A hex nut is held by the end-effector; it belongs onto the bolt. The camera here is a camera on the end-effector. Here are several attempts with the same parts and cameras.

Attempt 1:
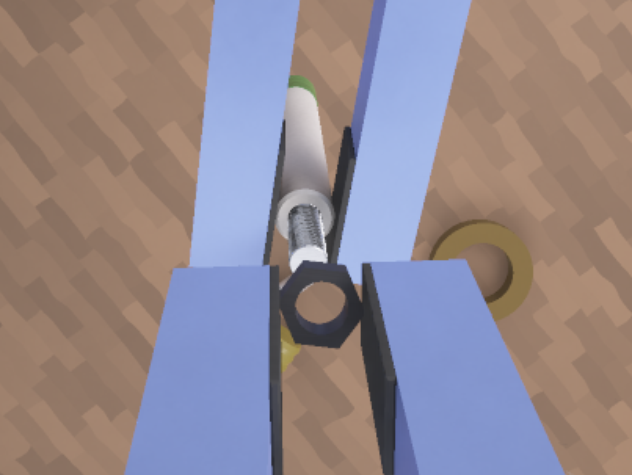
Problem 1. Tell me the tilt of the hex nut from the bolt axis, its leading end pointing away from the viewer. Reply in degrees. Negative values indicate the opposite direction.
17
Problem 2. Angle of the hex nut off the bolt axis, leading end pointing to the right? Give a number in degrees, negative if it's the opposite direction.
-1
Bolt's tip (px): [308, 263]
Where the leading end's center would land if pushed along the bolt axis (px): [314, 243]
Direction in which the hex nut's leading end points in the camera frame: [-0.03, -0.02, 1.00]

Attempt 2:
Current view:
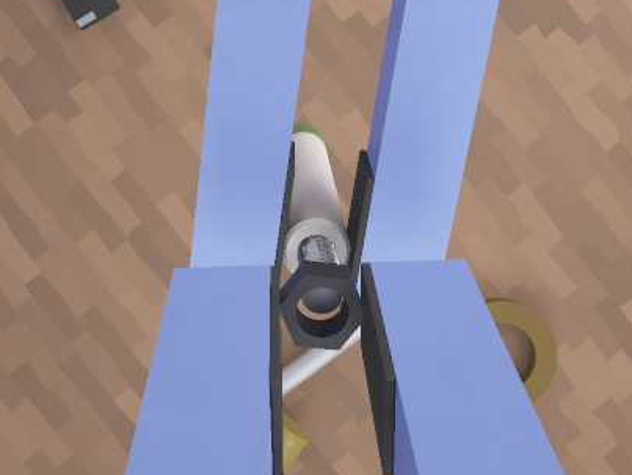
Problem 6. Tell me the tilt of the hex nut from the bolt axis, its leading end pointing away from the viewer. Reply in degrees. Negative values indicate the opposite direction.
0
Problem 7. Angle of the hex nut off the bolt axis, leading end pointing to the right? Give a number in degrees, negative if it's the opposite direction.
0
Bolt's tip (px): [322, 294]
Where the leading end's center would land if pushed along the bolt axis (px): [320, 295]
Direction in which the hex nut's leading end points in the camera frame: [-0.03, -0.19, 0.98]

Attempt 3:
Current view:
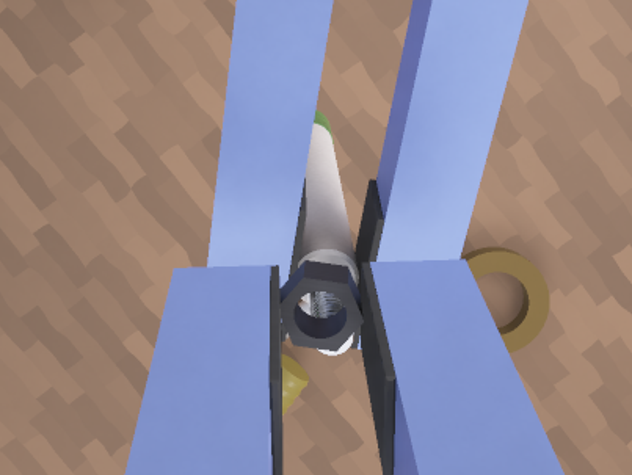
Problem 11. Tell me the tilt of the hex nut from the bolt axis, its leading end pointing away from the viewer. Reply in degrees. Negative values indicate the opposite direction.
2
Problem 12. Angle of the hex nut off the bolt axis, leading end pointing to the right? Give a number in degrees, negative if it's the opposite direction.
5
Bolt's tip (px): [333, 337]
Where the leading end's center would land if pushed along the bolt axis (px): [320, 287]
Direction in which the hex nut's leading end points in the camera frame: [0.05, -0.28, 0.96]

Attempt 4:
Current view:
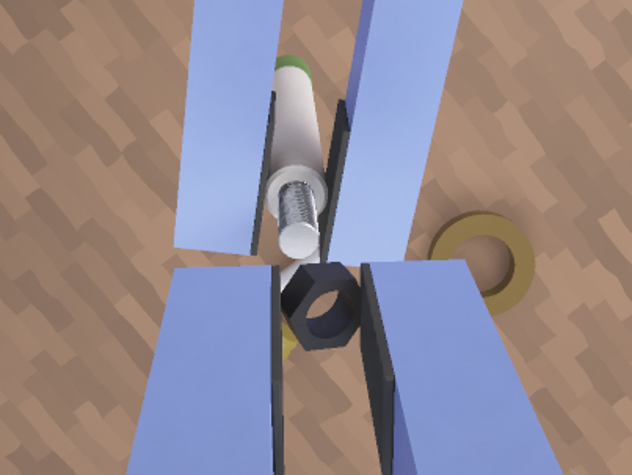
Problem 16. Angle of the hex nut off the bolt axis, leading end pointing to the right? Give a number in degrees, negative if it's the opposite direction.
-20
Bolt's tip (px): [298, 241]
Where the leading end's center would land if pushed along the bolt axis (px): [311, 259]
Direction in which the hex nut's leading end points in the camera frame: [-0.37, -0.29, 0.88]

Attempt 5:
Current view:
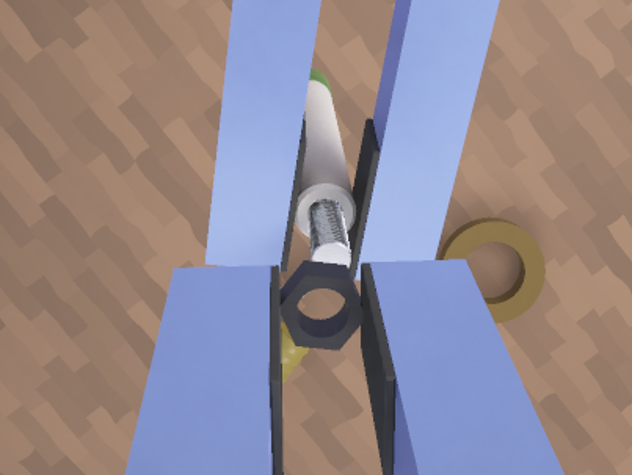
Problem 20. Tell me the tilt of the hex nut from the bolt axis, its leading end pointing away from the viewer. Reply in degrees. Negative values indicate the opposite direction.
6
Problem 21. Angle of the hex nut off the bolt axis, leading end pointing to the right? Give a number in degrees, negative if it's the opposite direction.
-1
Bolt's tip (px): [331, 260]
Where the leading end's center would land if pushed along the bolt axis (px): [316, 256]
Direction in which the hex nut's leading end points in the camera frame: [-0.03, -0.21, 0.98]

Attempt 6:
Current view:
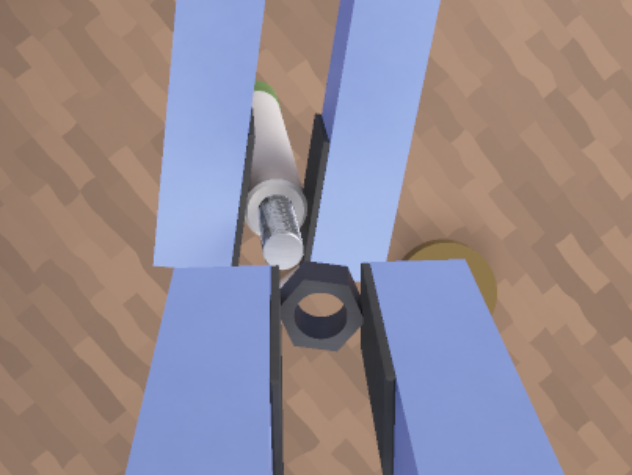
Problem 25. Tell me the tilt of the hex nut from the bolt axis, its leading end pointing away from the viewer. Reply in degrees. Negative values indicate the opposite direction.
-2
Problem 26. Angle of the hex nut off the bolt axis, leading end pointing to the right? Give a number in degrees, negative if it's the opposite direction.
8
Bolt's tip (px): [283, 251]
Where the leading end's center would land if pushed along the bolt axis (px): [312, 263]
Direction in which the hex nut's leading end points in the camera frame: [0.03, -0.32, 0.95]
